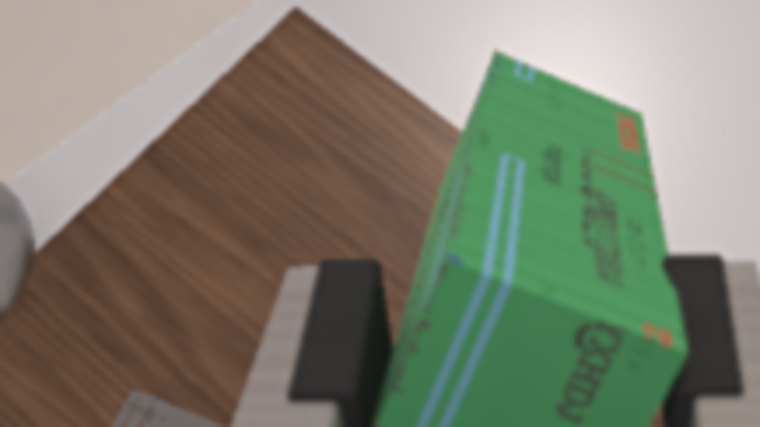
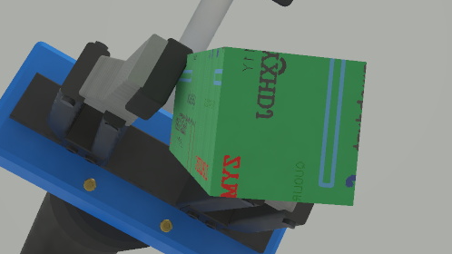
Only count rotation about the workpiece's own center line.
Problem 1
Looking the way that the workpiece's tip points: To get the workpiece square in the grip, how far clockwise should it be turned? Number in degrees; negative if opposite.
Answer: -24
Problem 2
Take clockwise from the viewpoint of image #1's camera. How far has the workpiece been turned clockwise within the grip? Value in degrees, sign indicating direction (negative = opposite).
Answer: +24
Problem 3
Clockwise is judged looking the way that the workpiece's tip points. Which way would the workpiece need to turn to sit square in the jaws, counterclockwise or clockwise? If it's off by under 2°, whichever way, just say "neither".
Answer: Counterclockwise
